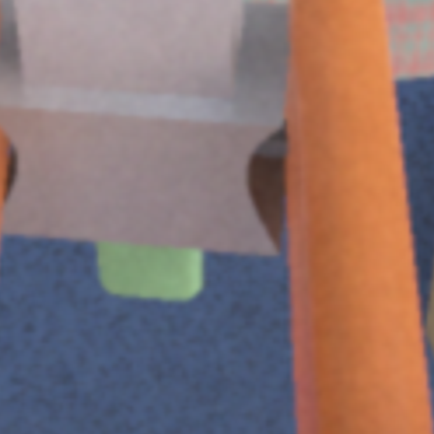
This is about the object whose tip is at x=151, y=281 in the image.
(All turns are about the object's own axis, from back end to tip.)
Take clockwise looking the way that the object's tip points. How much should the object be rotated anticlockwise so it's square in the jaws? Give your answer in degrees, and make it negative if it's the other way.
7
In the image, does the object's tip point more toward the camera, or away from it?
Away
